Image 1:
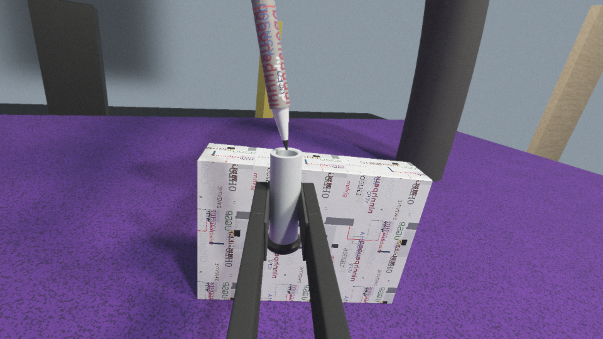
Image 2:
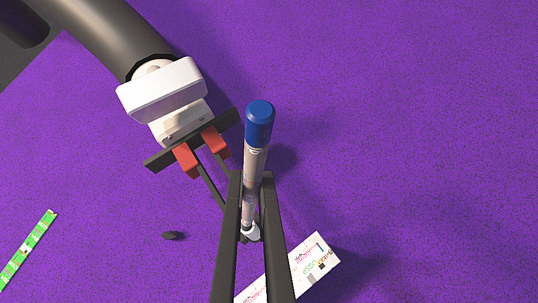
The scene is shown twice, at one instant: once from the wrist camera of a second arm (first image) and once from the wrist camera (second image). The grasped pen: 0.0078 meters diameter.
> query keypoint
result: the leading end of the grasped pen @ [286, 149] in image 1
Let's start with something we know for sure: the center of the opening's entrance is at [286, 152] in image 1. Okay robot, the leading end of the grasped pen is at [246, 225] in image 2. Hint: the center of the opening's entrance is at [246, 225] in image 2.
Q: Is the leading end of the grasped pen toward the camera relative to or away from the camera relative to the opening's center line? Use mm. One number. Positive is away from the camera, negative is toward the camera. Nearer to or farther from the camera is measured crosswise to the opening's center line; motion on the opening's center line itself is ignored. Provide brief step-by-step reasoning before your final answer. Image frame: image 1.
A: Image 1: leading end at [286, 149], opening at [286, 152]
Image 2: leading end at [246, 225], opening at [246, 225]
Let g be the gap along the axis, d the offset away from image 1's camera, and s the offset to the right in image 1
s ≈ 0.0 mm
In image 1 it looks 1.0 mm out along the axis: 0.94 g + 0.33 d = 1.0
In image 2 it looks -0.1 mm out along the axis: 0.26 g - 0.93 d + 0.25 s = -0.1
Solving: g = 0.9 mm, d = 0.4 mm
Answer: 0.4
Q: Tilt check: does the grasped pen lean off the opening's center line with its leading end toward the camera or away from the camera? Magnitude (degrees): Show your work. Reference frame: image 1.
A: If it were straight, the grasped pen would be seen about 71° from end-on
It's seen about 77° from end-on
Its back end leans 77 - 71 = 6° away from the camera, so its leading end points toward the camera
Answer: toward, 6 degrees
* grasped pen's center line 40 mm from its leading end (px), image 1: [268, 38]
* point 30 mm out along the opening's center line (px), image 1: [289, 70]
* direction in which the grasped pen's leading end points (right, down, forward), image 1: [0.14, 0.95, 0.29]
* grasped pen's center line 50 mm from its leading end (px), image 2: [248, 208]
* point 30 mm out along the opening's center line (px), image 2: [238, 217]
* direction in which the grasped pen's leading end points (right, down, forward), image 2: [-0.10, 0.46, 0.88]
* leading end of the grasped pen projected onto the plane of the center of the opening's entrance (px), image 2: [246, 226]
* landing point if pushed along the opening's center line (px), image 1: [286, 152]
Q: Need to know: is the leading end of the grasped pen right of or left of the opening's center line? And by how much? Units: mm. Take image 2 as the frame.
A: right, 0.2 mm
